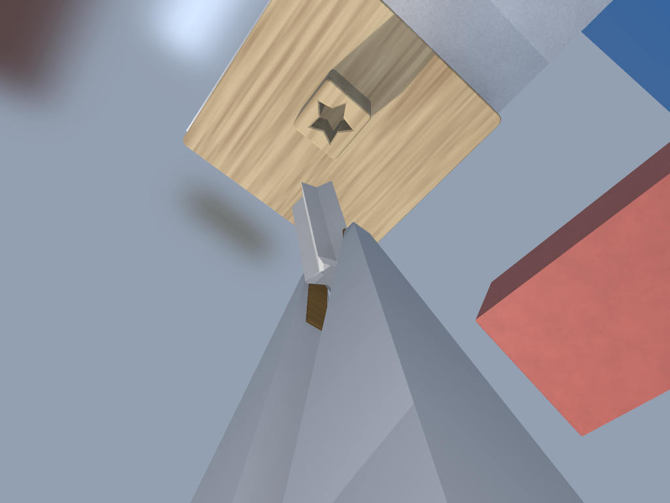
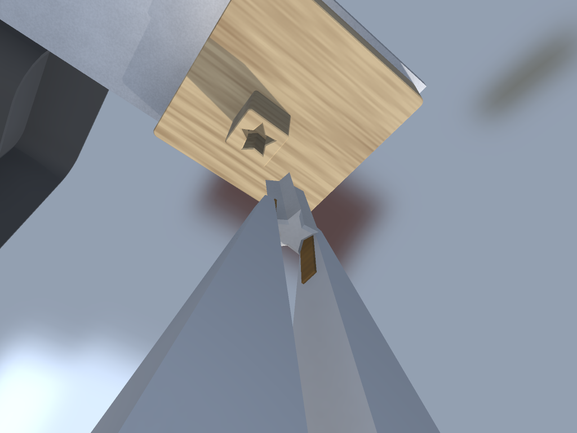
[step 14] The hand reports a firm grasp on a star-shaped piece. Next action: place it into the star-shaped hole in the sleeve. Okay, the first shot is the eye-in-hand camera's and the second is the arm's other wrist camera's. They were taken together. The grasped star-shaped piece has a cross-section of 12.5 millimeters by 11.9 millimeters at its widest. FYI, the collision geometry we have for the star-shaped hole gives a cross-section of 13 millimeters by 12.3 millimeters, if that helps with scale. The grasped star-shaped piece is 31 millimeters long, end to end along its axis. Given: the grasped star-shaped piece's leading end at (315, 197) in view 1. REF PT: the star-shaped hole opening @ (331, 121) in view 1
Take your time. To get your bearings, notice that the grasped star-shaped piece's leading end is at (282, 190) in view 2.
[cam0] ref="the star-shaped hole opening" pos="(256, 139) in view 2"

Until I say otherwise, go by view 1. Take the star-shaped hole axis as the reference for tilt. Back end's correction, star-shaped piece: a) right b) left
b
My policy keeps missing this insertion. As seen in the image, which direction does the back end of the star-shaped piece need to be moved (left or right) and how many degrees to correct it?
Left, 15.8 degrees
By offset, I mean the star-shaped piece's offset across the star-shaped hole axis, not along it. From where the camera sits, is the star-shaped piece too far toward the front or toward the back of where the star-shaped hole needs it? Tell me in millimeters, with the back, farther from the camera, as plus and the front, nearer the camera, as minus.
+11.7 mm
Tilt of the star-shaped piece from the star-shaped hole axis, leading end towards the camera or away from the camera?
towards
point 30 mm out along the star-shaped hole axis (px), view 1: (322, 153)
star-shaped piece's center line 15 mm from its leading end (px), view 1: (324, 232)
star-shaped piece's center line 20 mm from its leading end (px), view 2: (288, 216)
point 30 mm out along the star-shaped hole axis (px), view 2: (245, 184)
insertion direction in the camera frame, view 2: [0.05, -0.62, 0.78]
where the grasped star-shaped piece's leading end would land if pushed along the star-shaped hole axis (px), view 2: (287, 144)
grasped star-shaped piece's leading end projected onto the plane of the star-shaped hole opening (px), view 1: (325, 158)
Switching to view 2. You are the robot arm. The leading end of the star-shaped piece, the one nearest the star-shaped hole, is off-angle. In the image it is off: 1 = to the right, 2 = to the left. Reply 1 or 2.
2
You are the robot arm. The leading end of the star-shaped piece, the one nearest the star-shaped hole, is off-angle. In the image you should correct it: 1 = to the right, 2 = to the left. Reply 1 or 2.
1
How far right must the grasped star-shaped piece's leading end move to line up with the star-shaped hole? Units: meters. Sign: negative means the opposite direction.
-0.0118
